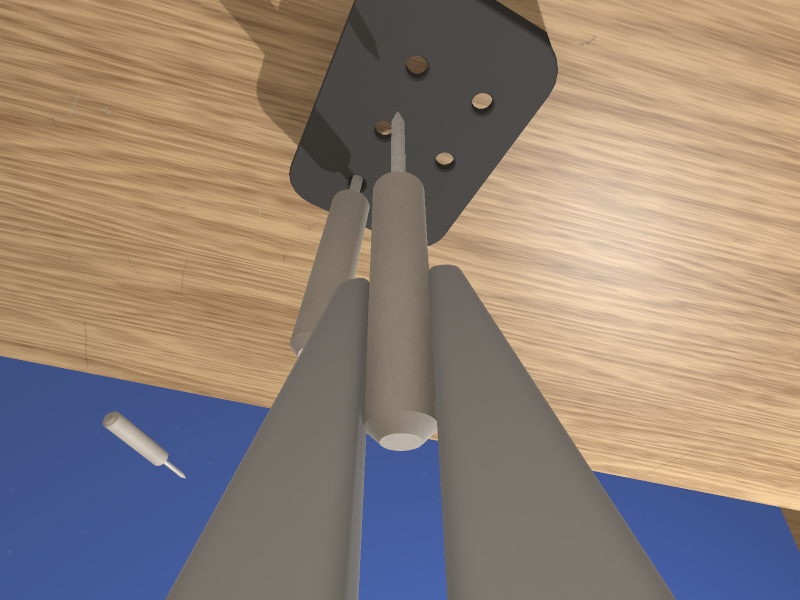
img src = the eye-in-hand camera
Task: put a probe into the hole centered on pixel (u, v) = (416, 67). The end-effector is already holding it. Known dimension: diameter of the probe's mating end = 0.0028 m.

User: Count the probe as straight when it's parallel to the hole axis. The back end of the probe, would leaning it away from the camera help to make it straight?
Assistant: No
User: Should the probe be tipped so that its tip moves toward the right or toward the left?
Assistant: Its tip should move toward the right.
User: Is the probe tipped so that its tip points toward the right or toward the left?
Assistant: Its tip points toward the left.
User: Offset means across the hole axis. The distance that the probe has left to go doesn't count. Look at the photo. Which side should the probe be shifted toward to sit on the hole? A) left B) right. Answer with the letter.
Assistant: B
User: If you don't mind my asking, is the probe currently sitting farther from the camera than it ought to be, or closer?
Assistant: farther
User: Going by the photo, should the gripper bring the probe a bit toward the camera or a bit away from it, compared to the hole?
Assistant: A bit toward the camera, 6.6 mm.
